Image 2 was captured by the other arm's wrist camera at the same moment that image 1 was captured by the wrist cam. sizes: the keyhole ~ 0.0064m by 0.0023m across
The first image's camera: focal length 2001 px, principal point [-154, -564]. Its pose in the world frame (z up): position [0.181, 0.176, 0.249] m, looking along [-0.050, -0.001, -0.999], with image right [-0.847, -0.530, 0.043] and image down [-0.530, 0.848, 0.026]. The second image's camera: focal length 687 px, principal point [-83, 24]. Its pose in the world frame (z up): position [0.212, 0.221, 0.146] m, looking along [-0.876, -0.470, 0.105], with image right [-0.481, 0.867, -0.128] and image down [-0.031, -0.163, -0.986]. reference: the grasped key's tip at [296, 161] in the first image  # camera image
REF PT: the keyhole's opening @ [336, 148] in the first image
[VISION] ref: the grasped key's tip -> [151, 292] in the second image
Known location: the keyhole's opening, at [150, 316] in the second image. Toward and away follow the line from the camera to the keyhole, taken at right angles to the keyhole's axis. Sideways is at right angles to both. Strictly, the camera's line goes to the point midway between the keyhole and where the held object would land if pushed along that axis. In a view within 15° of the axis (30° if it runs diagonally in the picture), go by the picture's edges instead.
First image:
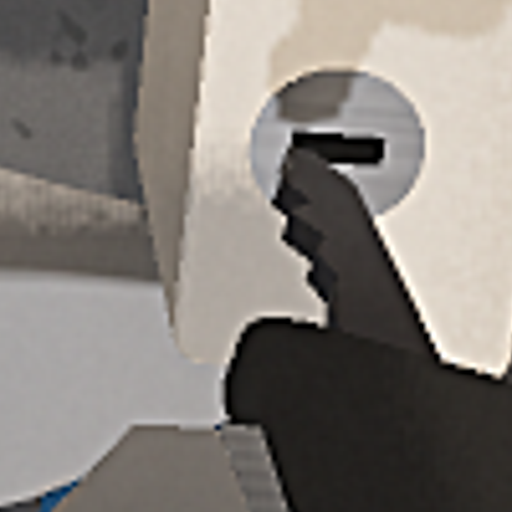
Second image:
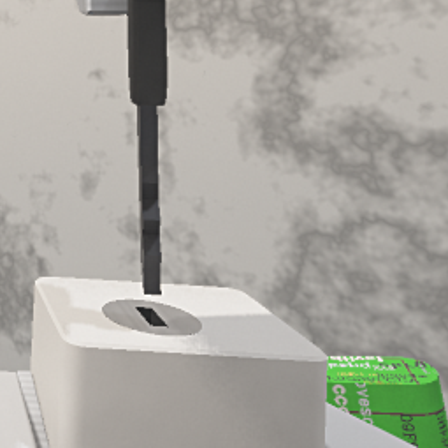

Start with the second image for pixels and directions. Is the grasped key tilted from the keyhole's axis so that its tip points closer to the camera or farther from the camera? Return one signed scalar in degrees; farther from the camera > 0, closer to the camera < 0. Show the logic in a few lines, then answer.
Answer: If it were straight, the grasped key would be seen about 73° from end-on
It's seen about 74° from end-on
Its rear end leans 74 - 73 = 1° farther from the camera, so its tip points closer to the camera
Answer: -1
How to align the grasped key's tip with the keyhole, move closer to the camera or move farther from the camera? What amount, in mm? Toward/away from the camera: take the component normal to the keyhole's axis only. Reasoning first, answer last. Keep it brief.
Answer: The second image: tip at [151, 292], keyhole at [150, 316]
The first image: tip at [296, 161], keyhole at [336, 148]
Let g be the gap along the axis, d the offset away from the second image's camera, and s the offset to the right in the second image
s ≈ 0.0 mm
In the second image it looks 2.7 mm out along the axis: 0.95 g + 0.32 d = 2.7
In the first image it looks -2.8 mm across the axis (right is positive): 0.72 d - 0.7 s = -2.8
Solving: g = 4.2 mm, d = -3.9 mm
Answer: Farther, 3.9 mm
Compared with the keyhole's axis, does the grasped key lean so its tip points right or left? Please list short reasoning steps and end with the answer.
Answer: Tip at [151, 292]
30 mm back along its center line: [145, 46]
If it were straight, that would be at [162, 46]
The difference has a component of 17.3 px left
At about 8.47 px/mm, that's 17.3 / 8.47 = 2.0 mm
Its rear end leans asin(2.0 / 30) = 4° that way, so its tip points right
Answer: Right
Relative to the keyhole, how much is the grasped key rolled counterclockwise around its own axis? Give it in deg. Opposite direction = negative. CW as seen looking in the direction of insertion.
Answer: -13
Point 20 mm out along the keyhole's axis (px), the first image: [407, 336]
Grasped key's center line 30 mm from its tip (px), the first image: [427, 455]
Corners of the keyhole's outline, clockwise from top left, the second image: [134, 307], [151, 308], [168, 327], [150, 326]
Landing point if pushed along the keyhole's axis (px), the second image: [150, 327]
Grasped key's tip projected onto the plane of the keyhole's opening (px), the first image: [285, 127]
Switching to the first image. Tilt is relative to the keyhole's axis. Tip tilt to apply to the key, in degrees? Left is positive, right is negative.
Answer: -3°
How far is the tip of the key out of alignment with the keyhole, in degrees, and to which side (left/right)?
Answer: 3 degrees, left
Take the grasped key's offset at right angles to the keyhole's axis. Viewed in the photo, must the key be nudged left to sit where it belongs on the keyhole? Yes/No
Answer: No
